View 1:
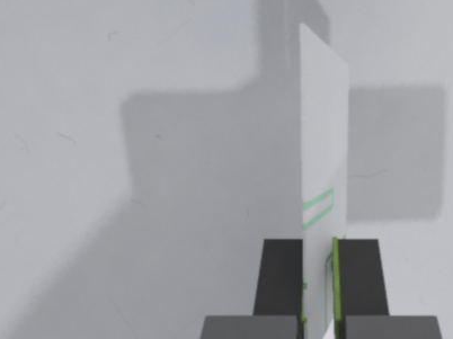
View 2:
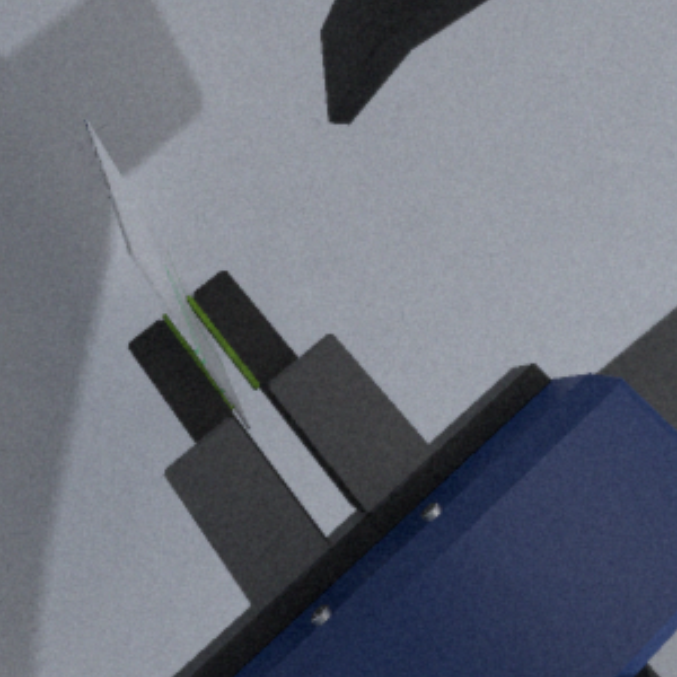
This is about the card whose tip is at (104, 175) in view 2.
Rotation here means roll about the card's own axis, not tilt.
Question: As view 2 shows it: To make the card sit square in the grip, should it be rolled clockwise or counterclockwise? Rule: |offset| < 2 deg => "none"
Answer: Counterclockwise
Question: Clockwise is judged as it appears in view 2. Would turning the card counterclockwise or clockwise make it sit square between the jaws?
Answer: Counterclockwise
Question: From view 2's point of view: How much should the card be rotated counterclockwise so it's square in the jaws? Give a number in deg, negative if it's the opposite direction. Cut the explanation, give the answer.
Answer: 14
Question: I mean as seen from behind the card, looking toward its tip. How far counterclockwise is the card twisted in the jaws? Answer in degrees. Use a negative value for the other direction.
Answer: 14
